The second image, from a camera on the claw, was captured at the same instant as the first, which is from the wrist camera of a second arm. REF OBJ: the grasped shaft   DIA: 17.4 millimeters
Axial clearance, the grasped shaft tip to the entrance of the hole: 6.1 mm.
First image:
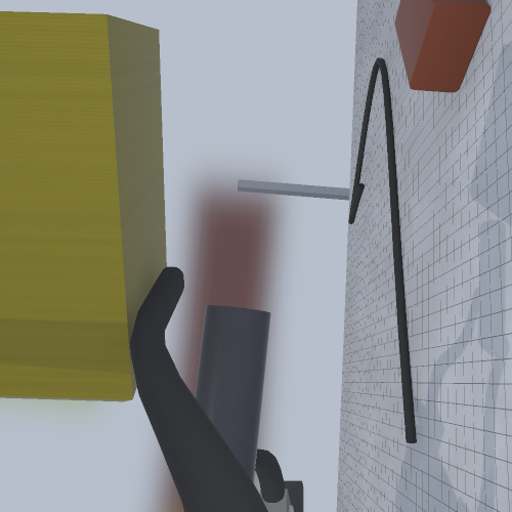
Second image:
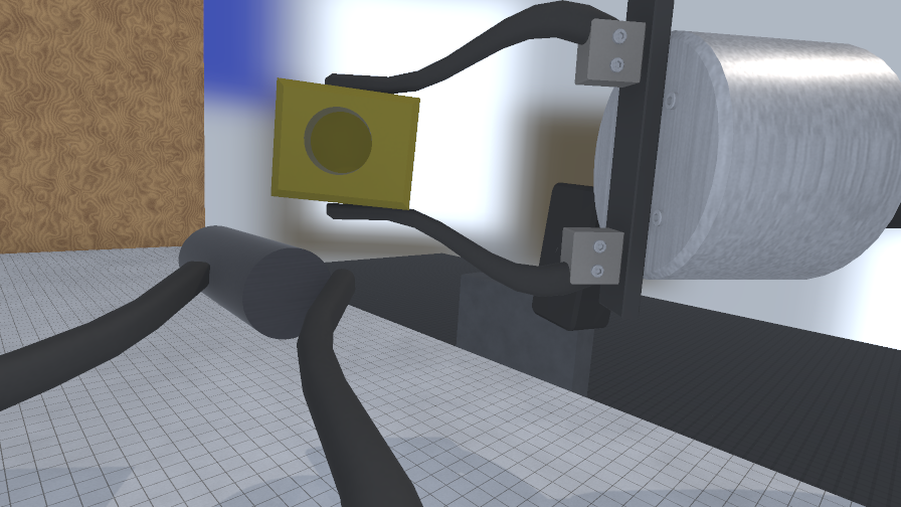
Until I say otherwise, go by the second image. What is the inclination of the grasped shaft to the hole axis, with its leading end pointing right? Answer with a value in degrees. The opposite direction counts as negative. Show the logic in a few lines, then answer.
Leading end at (216, 259)
30 mm back along its center line: (257, 278)
If it were straight, that would be at (170, 289)
The difference has a component of 81.5 px right
At about 5.18 px/mm, that's 81.5 / 5.18 = 15.7 mm
Its rear end leans asin(15.7 / 30) = 32° that way, so its leading end points left
=> -32
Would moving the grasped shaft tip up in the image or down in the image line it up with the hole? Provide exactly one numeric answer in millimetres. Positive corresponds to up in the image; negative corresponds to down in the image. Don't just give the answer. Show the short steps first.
Leading end at (216, 259), hole at (338, 141)
Gap along the axis ≈ 6.1 mm
Pushed straight in, it lands at (223, 254)
Its miss has a component of 111.8 px down in the image
Scale that way ≈ 3.74 px/mm
Offset = 111.8 / 3.74 = 29.9 mm
=> +29.9
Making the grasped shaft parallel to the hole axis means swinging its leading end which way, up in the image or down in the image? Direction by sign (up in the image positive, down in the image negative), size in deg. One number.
+1
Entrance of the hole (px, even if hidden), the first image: (75, 341)
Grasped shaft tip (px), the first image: (238, 309)
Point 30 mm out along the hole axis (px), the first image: (88, 454)
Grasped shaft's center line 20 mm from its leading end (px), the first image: (229, 386)
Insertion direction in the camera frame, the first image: [0.03, -0.93, -0.37]
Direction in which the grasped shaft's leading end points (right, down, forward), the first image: [0.11, -0.98, 0.17]
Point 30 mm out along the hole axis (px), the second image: (329, 137)
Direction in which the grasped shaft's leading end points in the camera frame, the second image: [-0.65, -0.13, 0.75]
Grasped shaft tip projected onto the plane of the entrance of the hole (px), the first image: (238, 288)
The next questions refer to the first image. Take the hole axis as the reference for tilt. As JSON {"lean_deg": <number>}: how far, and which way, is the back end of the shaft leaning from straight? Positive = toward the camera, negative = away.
{"lean_deg": 30}
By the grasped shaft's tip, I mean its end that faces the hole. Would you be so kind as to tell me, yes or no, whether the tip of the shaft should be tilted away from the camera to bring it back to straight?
No
